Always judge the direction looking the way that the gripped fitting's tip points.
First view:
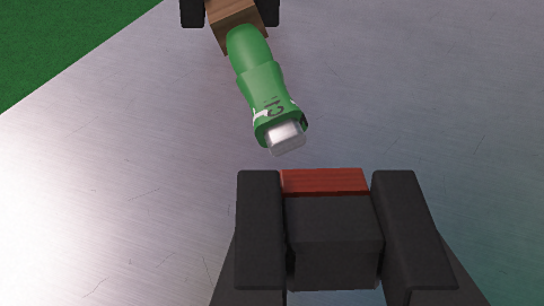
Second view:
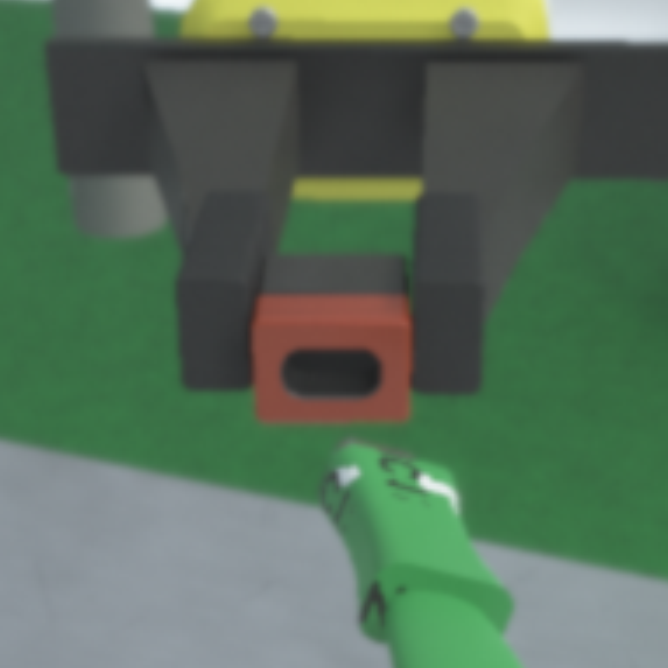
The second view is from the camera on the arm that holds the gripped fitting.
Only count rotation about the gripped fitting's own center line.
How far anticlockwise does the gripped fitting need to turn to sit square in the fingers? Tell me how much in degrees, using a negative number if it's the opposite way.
21
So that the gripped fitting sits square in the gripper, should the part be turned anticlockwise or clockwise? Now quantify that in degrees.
Anticlockwise, 21 deg
